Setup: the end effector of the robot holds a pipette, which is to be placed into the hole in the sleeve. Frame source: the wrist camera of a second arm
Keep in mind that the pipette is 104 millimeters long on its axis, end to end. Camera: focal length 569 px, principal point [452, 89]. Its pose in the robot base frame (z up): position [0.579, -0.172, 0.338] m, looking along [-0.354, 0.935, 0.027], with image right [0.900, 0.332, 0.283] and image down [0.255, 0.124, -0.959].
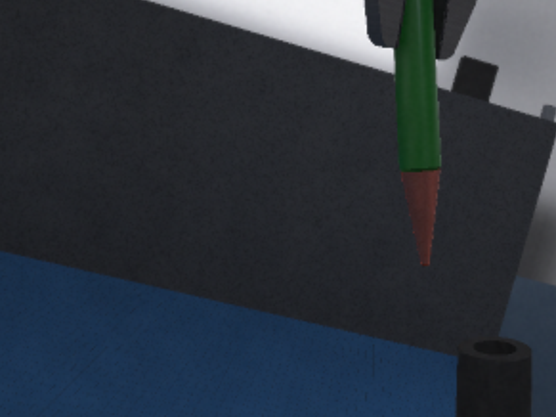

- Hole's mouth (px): [494, 347]
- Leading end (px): [425, 264]
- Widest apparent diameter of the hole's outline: 45 px
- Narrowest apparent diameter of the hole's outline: 14 px
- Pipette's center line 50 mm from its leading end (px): [416, 95]
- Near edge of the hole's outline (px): [496, 355]
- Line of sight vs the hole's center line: 73°
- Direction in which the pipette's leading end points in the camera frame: [0.06, 0.99, -0.09]
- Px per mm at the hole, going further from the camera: 1.1
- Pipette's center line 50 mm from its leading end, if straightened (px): [431, 95]
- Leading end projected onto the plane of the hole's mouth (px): [422, 347]
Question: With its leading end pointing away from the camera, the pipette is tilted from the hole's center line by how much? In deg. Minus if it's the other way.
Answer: 2
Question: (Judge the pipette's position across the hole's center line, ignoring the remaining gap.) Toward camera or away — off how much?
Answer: 3 mm toward the camera.
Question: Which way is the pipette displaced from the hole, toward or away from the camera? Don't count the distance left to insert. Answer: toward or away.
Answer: toward
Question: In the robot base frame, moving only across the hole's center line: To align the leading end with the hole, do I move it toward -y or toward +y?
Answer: +y
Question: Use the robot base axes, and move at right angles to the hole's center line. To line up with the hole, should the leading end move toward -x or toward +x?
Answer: +x
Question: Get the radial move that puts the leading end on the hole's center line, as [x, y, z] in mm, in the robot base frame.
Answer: [18.5, 9.4, 5.1]
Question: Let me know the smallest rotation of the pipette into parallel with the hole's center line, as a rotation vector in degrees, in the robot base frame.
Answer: [-3, 4, -1]
